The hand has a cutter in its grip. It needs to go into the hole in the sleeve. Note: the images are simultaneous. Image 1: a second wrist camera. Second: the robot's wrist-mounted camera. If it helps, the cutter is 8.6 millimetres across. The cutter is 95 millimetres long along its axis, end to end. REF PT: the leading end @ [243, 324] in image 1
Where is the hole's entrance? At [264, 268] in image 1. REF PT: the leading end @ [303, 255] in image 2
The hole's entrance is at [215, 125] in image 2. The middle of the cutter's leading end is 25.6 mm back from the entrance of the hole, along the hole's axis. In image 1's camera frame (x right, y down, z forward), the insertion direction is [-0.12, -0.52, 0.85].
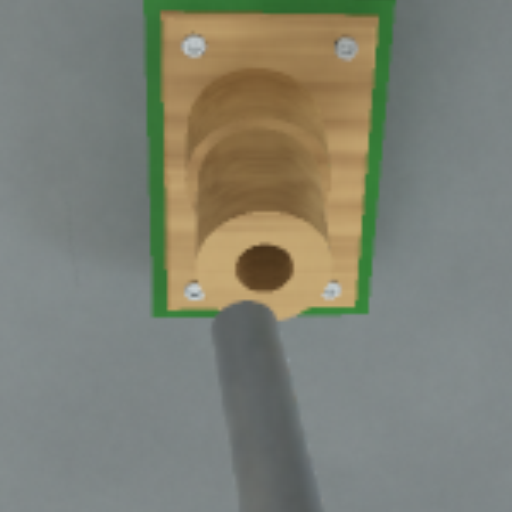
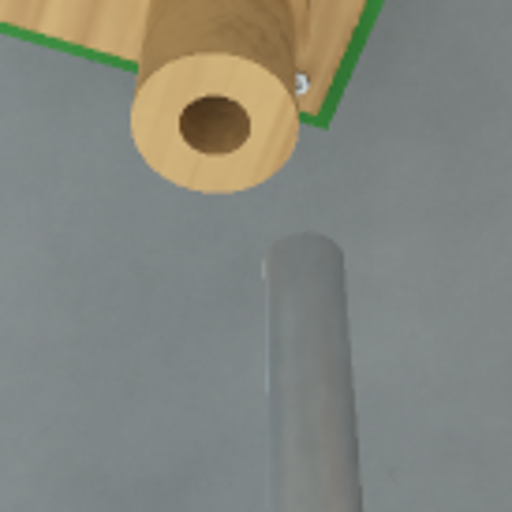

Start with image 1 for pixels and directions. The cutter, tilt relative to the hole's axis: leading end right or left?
left
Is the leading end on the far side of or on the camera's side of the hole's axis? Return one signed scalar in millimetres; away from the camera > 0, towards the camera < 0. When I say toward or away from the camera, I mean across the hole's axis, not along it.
-9.9
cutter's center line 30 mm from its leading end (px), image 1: [277, 490]
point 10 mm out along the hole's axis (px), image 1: [267, 309]
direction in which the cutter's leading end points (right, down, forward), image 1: [-0.21, -0.47, 0.86]
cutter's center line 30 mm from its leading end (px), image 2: [314, 489]
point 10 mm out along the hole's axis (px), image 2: [212, 173]
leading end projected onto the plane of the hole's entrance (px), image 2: [300, 123]
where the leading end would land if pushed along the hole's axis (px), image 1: [239, 214]
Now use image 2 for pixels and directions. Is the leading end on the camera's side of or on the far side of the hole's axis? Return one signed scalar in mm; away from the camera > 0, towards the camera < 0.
-0.7
